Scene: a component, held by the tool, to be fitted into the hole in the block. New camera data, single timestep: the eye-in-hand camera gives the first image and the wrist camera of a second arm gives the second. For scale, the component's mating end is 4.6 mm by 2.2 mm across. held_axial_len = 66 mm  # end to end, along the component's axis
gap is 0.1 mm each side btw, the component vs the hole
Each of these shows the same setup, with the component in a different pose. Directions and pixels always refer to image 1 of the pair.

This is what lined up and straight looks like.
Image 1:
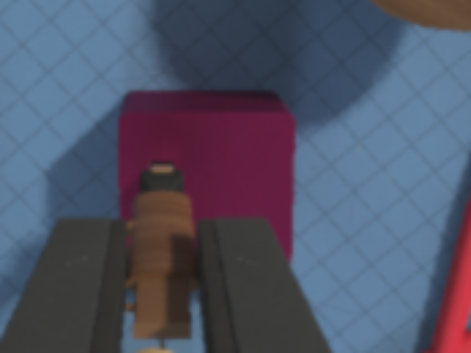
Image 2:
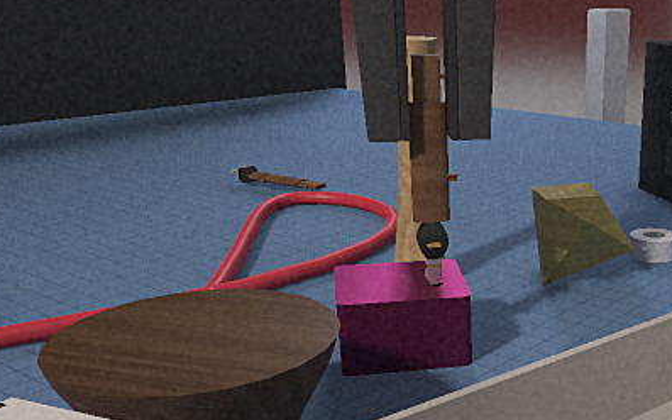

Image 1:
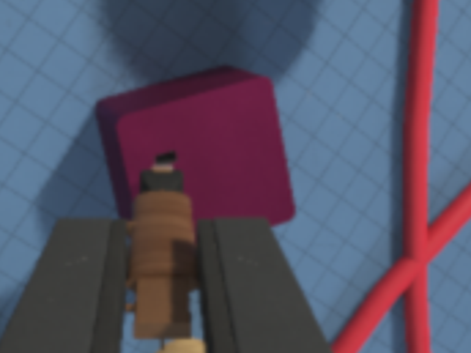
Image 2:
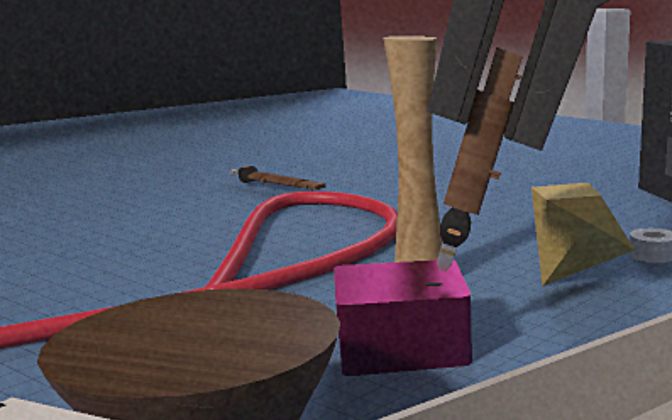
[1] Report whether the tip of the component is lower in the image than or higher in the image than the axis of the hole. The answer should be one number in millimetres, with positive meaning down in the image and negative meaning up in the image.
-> 1
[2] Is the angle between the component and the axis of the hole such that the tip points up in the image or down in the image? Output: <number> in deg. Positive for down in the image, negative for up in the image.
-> -3
